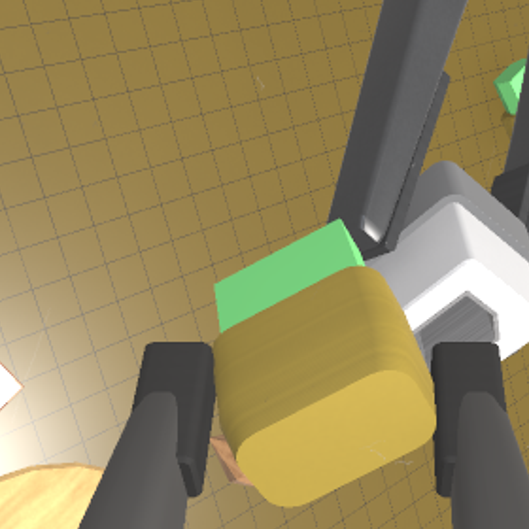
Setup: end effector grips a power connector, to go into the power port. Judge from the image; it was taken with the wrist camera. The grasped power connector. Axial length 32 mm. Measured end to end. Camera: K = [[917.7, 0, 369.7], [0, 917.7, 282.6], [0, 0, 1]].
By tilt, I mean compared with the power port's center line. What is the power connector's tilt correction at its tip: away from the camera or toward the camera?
The tip needs 6° toward the camera.

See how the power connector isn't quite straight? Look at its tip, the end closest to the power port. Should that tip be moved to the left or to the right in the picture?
Right

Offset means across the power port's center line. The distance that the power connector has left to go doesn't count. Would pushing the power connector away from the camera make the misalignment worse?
No

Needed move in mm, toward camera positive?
-23 mm

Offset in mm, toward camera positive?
23 mm

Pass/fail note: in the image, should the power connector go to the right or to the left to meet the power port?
To the right

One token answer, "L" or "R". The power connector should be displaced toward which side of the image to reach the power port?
R

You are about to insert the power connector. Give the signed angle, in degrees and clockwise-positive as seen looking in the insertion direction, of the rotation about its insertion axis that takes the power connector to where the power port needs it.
-20°

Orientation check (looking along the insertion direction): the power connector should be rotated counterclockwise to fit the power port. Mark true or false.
True
